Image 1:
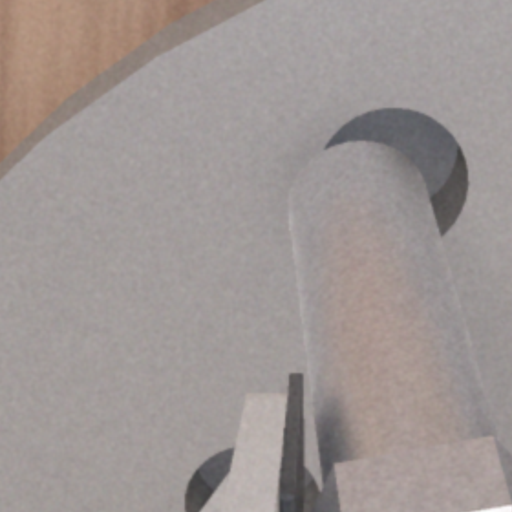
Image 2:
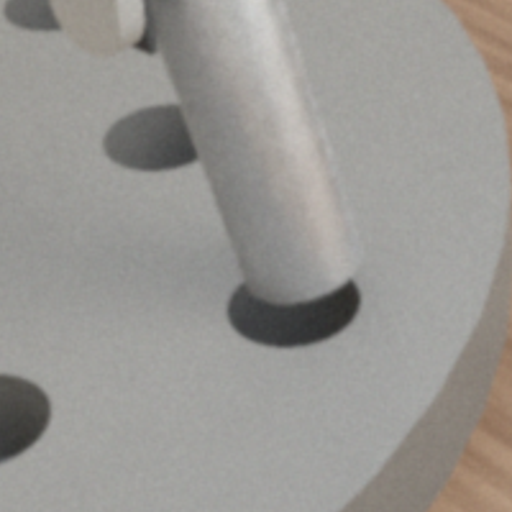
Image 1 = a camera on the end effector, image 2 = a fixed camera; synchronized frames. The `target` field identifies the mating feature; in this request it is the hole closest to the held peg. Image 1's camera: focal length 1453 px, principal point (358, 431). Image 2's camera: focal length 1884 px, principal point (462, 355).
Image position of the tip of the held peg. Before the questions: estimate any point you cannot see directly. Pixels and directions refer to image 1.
(356, 197)

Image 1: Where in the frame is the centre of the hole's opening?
(392, 183)

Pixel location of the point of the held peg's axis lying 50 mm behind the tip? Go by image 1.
(410, 458)

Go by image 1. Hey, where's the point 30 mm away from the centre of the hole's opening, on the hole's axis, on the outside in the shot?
(405, 278)

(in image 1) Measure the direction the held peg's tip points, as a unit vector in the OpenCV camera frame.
[-0.10, -0.61, 0.79]

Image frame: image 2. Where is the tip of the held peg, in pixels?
(307, 277)

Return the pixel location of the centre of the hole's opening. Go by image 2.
(293, 304)

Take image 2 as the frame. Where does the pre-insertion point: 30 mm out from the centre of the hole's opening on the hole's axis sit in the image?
(269, 121)

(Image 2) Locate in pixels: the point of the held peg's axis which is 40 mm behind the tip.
(221, 26)

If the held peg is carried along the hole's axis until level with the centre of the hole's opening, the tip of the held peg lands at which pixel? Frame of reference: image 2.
(308, 285)

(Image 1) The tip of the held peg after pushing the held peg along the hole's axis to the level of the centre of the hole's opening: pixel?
(356, 193)

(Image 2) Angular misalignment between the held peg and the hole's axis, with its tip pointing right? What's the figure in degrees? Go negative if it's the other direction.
9.7

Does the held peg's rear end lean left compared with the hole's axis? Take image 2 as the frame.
Yes

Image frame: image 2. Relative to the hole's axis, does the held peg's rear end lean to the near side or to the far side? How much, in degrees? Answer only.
Far side, 4.1°

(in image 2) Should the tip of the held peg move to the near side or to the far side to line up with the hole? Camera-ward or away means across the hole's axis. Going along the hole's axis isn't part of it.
Near side

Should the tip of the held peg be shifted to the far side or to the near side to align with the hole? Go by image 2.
Near side

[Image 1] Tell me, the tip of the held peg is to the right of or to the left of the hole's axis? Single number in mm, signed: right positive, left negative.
-4
